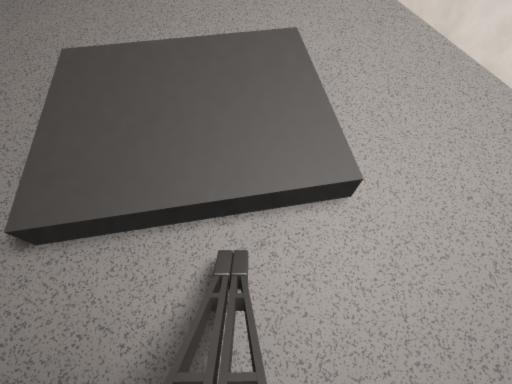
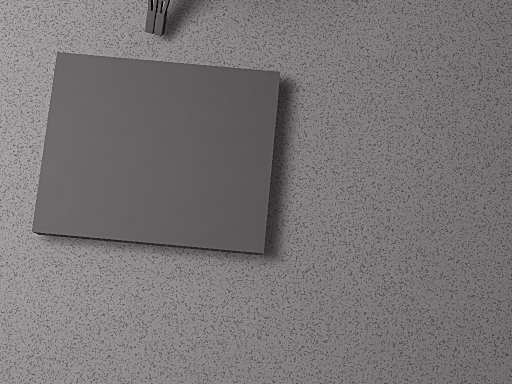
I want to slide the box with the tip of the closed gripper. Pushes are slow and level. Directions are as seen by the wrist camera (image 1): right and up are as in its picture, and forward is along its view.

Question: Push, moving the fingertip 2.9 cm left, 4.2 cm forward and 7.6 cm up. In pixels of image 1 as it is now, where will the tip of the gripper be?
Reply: (194, 123)

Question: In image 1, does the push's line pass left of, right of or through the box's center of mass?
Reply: Through it

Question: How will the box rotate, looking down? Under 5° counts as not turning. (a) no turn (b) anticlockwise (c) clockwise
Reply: a
